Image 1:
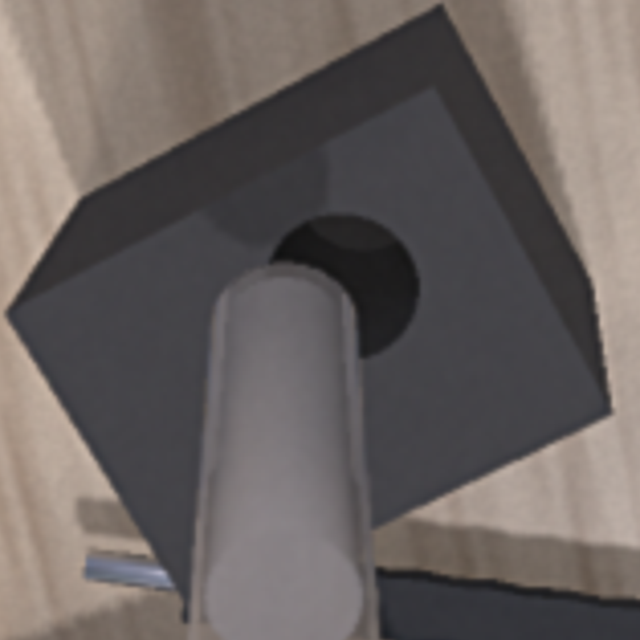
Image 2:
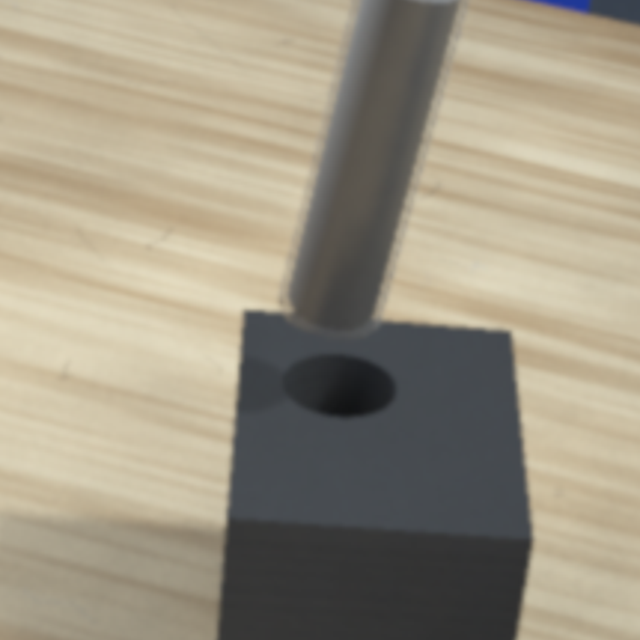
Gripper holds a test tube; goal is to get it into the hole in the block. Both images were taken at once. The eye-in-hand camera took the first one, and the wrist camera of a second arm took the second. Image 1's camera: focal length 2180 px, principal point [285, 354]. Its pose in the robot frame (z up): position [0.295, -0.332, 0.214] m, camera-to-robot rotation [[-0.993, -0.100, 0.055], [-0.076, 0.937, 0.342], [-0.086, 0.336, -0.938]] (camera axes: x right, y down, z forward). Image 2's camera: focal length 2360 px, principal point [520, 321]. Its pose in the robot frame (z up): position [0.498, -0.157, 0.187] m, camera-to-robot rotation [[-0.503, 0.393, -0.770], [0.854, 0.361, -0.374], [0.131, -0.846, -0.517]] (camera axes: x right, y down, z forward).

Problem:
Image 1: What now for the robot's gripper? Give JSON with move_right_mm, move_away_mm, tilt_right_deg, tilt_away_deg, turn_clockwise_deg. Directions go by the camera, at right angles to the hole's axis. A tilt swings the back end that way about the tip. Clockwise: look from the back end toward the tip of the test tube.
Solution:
{"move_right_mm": 3.9, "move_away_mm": -0.4, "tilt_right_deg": -6, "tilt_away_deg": -5, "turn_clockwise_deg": 0}
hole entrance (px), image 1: [341, 288]
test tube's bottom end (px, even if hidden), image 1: [284, 325]
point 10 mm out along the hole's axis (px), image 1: [334, 326]
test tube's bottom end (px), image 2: [328, 314]
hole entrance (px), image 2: [339, 385]
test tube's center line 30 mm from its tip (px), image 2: [390, 76]
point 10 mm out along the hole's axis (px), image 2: [347, 311]
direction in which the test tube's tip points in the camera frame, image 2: [-0.26, 0.84, 0.48]
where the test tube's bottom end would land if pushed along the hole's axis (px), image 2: [319, 399]
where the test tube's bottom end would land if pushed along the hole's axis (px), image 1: [295, 282]
